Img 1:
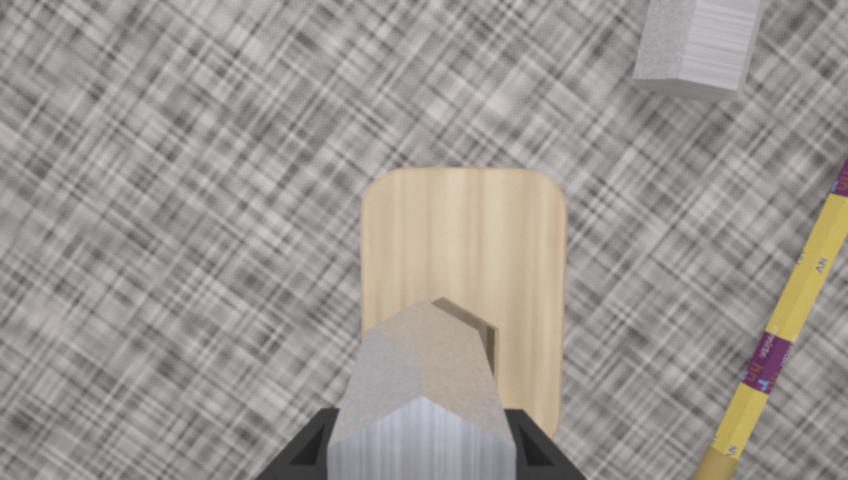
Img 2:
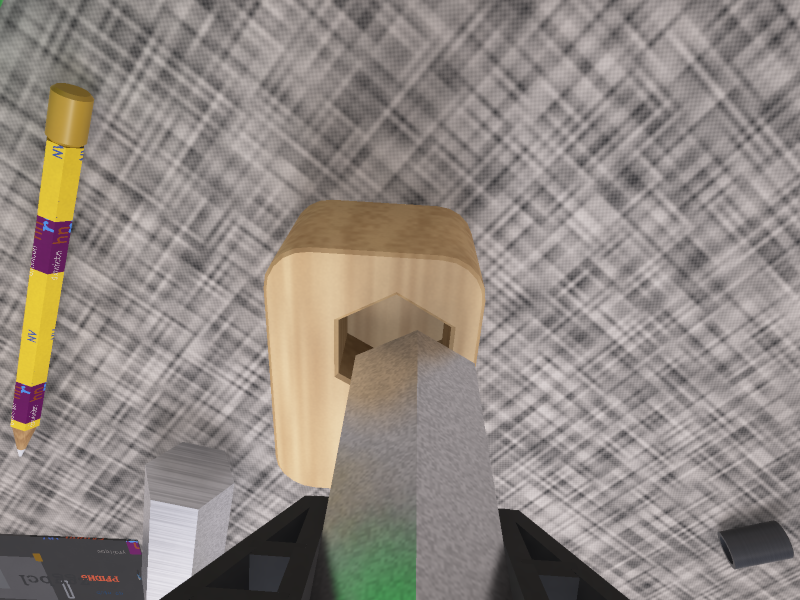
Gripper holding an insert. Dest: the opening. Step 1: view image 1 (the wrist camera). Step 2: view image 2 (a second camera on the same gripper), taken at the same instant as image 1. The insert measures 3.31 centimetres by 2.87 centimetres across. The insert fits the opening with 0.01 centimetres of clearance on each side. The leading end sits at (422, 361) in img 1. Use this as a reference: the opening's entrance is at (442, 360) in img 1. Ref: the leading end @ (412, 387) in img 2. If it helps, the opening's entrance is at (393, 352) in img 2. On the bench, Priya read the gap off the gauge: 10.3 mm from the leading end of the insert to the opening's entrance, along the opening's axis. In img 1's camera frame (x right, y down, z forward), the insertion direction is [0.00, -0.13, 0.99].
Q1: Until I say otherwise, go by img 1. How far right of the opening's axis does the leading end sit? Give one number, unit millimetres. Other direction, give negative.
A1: -5.3

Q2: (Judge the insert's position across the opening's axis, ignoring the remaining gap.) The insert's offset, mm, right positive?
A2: -5.3 mm
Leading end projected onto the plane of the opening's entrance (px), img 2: (413, 363)
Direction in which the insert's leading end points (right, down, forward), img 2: [0.04, -0.47, 0.88]

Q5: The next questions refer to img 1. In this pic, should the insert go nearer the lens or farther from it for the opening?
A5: Farther

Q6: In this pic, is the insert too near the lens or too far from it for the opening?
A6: Too near
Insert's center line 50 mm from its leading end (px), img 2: (409, 571)
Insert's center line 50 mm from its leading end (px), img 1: (421, 451)
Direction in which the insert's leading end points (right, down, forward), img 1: [0.00, -0.13, 0.99]
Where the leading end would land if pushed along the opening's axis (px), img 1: (422, 349)
